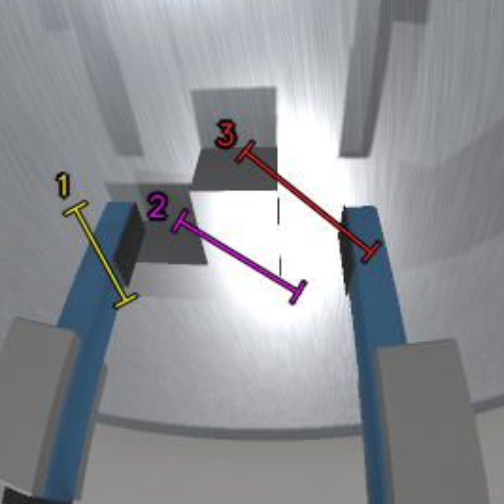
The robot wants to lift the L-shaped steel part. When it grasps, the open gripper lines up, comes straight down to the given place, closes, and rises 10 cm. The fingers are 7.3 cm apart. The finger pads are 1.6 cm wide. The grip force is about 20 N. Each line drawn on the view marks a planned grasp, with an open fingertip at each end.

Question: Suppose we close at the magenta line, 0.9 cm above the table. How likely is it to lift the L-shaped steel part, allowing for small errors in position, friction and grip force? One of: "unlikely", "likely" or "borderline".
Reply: likely
